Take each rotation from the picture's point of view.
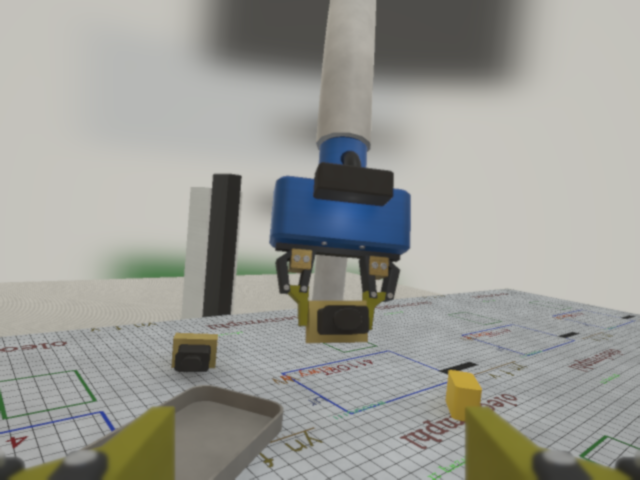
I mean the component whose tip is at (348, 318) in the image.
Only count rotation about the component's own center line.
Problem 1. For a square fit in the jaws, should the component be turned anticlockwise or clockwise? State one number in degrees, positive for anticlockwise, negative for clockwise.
-4
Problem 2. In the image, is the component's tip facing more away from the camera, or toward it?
Toward
